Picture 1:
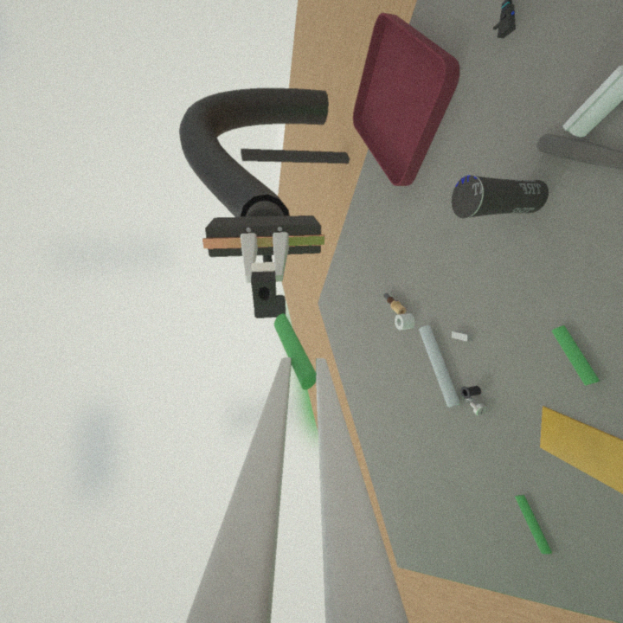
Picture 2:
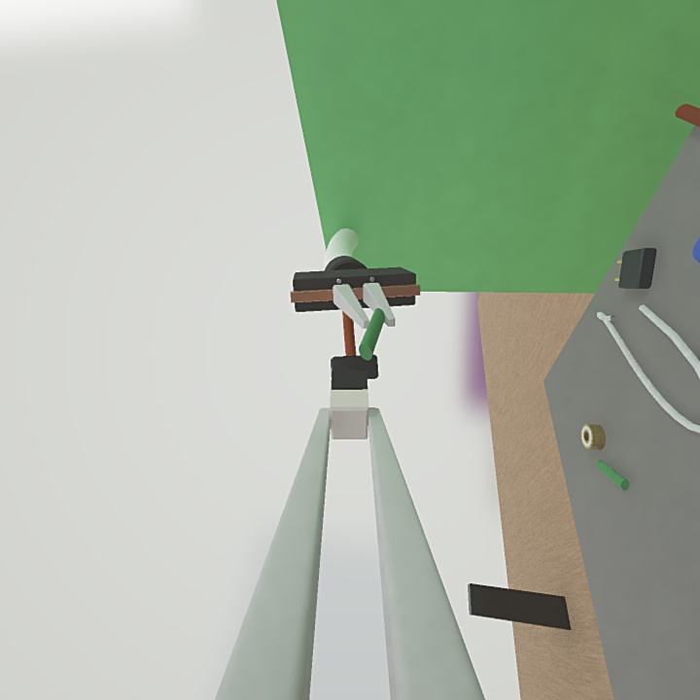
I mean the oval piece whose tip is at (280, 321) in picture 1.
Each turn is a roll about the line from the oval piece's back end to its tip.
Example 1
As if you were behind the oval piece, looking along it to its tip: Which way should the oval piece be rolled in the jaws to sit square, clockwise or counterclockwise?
counterclockwise
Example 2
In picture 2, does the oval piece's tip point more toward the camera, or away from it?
toward
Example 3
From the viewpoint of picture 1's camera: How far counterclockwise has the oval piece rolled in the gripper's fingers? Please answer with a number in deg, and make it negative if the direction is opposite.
-21
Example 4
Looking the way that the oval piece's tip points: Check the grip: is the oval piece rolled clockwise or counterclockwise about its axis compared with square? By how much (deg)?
clockwise, 21°
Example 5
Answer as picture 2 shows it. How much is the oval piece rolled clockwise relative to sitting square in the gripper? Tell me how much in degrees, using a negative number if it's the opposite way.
-21
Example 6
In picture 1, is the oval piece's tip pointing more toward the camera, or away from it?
away
